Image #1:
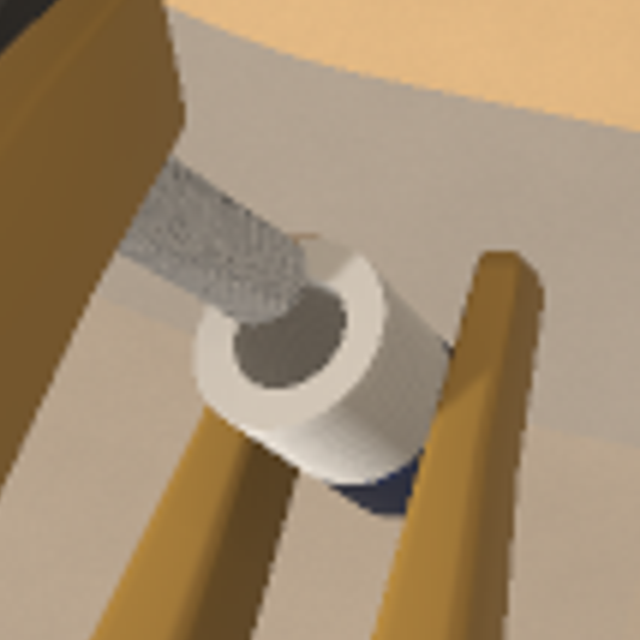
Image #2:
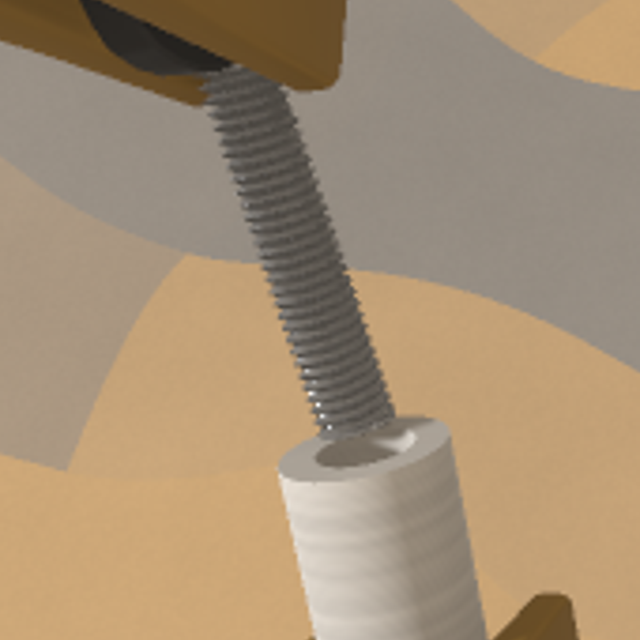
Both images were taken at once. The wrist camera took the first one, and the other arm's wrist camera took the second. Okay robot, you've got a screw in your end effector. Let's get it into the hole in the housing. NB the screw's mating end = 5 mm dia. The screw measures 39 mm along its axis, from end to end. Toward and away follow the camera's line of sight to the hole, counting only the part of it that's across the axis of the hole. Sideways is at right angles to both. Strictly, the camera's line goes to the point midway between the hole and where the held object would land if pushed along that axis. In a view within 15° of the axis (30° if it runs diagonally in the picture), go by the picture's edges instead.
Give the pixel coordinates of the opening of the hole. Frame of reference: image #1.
(290, 332)
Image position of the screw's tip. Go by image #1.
(267, 281)
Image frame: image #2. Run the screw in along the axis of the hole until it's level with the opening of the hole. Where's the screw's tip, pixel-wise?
(360, 431)
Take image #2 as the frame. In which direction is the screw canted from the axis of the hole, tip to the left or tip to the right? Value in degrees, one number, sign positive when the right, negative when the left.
6
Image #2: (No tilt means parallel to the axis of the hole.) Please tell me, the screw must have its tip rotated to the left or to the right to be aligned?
To the left.
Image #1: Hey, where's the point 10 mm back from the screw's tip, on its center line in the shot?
(196, 236)
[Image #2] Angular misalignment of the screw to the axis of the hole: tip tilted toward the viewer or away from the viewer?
toward
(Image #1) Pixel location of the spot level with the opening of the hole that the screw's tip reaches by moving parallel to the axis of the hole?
(269, 283)
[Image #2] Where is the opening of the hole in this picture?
(366, 447)
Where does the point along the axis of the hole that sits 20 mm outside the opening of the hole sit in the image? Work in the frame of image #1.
(190, 249)
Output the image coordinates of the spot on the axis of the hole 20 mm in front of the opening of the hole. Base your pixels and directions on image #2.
(310, 176)
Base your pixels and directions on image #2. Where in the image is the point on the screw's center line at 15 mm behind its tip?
(293, 231)
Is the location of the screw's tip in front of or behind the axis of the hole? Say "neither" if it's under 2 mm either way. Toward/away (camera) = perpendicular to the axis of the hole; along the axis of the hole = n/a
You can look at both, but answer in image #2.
behind
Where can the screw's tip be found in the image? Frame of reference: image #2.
(359, 426)
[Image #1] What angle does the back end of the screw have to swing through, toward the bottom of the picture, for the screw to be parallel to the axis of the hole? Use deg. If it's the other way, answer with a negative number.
1
